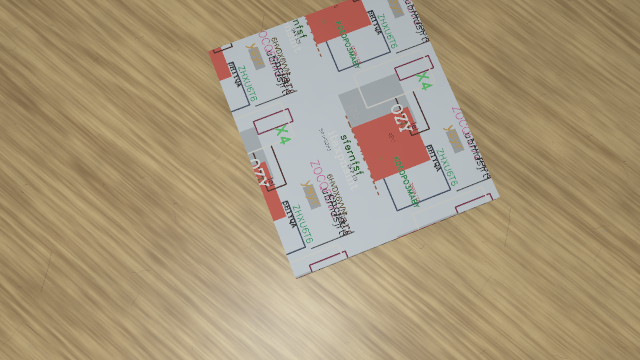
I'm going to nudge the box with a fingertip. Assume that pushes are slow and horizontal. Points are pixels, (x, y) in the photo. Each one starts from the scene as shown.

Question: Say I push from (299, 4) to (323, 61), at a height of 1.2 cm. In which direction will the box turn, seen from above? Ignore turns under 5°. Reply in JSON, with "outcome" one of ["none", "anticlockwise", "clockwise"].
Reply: {"outcome": "none"}

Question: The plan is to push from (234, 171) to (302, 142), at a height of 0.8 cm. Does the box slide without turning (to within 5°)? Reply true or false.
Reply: true

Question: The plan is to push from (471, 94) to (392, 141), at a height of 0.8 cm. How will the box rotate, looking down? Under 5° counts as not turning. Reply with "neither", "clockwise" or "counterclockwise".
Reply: clockwise
